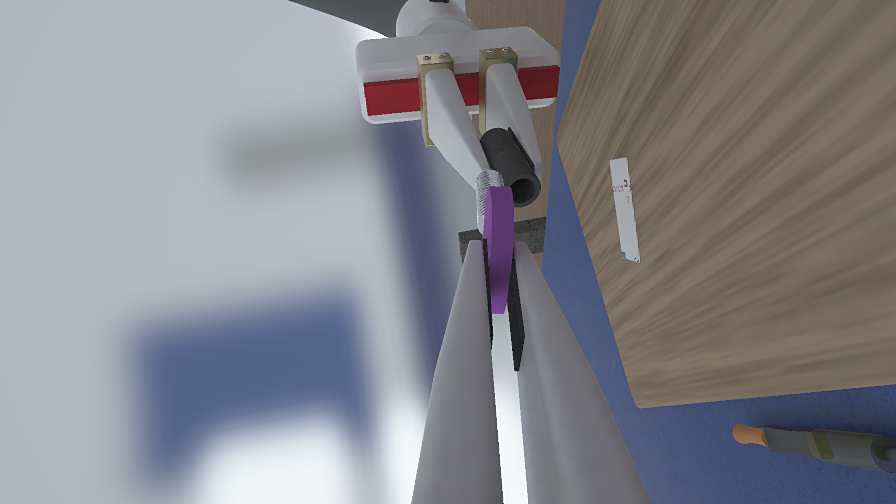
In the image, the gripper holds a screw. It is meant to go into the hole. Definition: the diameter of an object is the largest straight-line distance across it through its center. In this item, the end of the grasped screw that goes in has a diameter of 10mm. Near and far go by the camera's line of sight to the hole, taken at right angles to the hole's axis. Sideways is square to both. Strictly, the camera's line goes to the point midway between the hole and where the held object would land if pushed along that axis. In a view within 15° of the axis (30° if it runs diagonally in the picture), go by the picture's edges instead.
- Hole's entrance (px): (521, 191)
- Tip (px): (489, 181)
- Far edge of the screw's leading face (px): (494, 191)
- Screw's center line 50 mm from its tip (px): (497, 271)
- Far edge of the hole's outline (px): (526, 201)
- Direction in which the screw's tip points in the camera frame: [0.02, -0.62, 0.79]
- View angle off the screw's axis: 30°
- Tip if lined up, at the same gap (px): (522, 193)
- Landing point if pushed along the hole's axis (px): (488, 178)
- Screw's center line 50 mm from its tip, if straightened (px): (529, 267)

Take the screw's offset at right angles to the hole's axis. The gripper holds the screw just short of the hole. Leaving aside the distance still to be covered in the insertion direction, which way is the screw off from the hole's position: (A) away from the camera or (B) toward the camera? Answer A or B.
B

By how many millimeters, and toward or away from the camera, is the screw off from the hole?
11.5 mm toward the camera.

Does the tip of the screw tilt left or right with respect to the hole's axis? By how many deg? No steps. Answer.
Right, 10°
